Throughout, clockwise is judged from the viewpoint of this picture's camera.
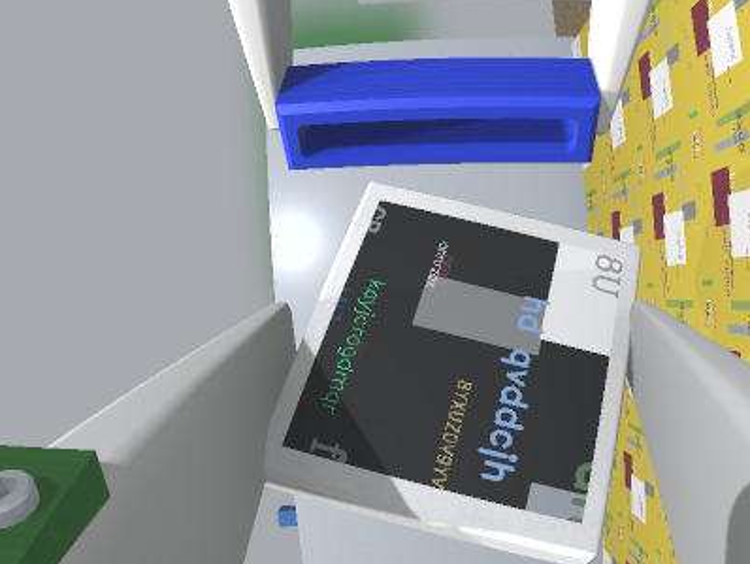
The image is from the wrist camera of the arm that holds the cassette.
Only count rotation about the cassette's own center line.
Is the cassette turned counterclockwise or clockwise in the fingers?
clockwise

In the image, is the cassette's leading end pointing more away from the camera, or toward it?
away
